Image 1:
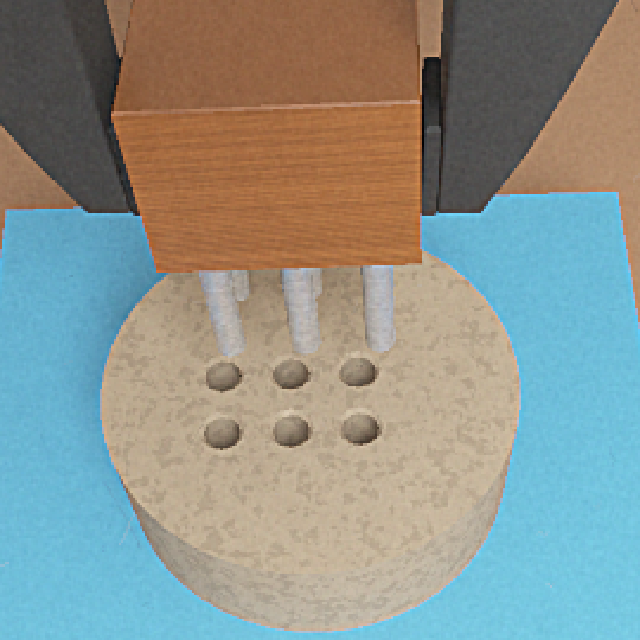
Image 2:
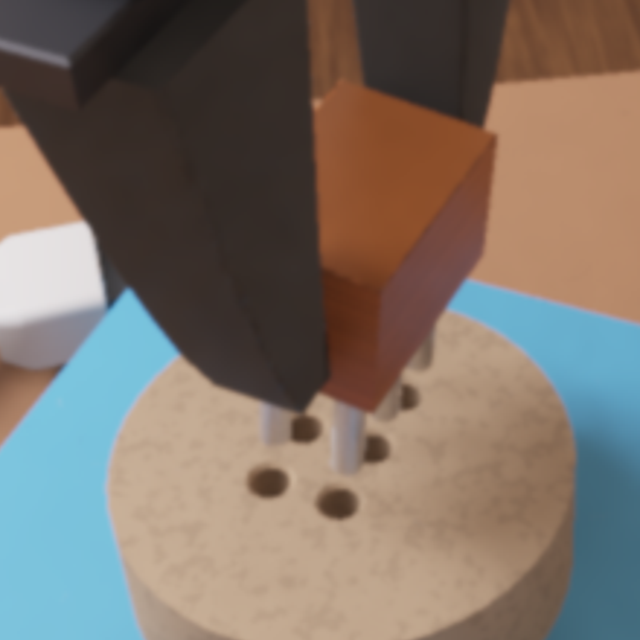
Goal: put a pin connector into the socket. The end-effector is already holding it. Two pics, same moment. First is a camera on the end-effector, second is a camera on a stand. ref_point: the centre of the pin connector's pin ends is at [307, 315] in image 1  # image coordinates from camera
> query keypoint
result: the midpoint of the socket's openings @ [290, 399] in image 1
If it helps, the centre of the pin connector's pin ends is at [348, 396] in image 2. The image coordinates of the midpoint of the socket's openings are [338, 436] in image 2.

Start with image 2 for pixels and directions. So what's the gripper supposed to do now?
Tilt the pin connector's tail end 6° to the left, pivoting on its tip. Twist it 2° anticlockwise, as seen from its tail end. Move the pin connector 2.2 mm to the left and 5.8 mm further from the camera. Then guide it straight in.
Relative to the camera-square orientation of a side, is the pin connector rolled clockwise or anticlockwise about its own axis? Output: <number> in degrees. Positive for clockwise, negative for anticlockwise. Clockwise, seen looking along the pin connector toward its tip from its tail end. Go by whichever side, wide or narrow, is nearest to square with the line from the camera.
25
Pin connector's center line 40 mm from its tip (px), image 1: [273, 73]
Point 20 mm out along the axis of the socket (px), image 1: [280, 320]
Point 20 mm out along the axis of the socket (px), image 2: [328, 349]
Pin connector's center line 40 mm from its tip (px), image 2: [358, 198]
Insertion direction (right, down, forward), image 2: [-0.01, 0.74, 0.67]
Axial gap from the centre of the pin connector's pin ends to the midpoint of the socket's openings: 15.2 mm
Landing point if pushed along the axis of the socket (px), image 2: [355, 462]
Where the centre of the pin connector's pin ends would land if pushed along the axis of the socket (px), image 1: [312, 375]
